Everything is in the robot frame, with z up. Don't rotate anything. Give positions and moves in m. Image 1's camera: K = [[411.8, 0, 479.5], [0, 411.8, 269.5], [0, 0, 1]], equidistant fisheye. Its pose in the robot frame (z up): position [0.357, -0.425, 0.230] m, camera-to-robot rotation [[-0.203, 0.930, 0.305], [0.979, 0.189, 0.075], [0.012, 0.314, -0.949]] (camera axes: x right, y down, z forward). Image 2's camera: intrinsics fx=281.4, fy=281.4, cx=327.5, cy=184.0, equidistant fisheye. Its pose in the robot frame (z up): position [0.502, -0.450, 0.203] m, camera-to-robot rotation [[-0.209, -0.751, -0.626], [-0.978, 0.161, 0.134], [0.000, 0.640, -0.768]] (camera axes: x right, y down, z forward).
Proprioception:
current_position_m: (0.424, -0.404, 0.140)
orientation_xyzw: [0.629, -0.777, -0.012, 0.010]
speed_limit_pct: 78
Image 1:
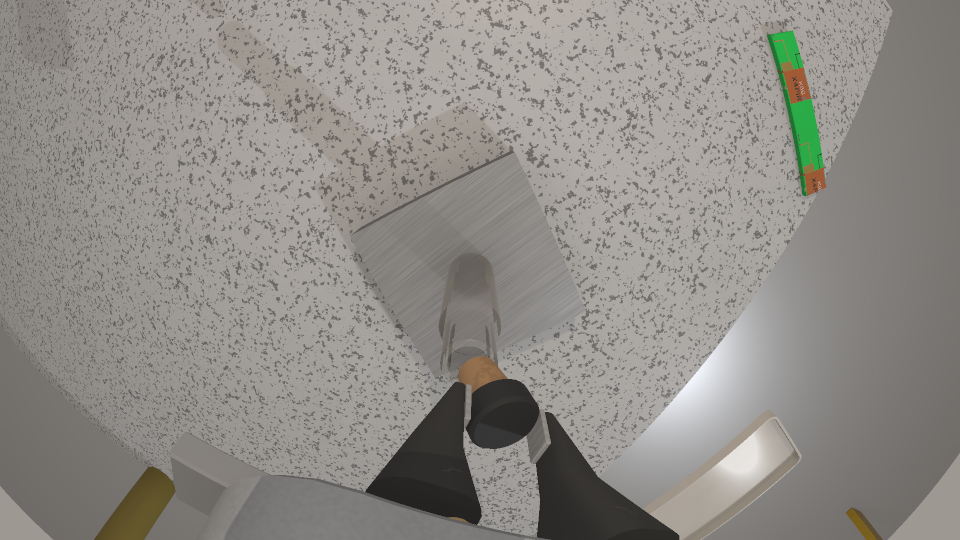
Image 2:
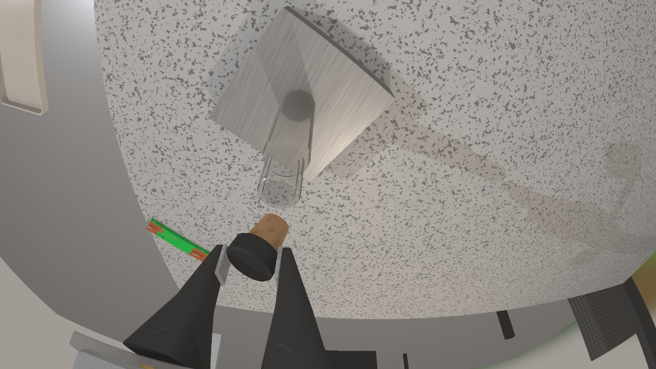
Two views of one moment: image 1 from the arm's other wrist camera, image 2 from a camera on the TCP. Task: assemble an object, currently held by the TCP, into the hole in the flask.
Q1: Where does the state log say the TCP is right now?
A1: (0.424, -0.404, 0.140)

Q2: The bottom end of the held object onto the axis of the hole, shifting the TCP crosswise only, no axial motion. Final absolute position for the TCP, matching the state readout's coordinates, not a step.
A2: (0.430, -0.405, 0.140)
